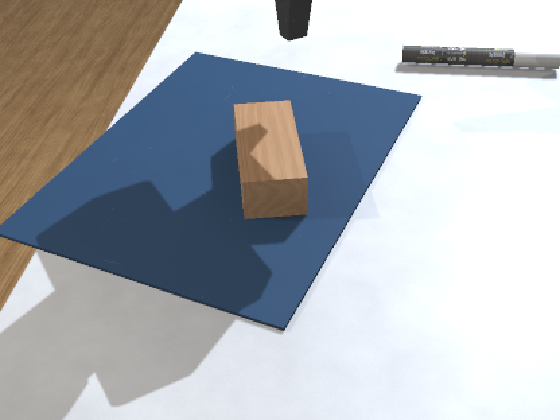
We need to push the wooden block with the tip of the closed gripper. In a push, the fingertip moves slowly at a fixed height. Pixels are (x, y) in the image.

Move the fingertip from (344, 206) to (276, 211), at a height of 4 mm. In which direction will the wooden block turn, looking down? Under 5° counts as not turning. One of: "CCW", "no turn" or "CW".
CW
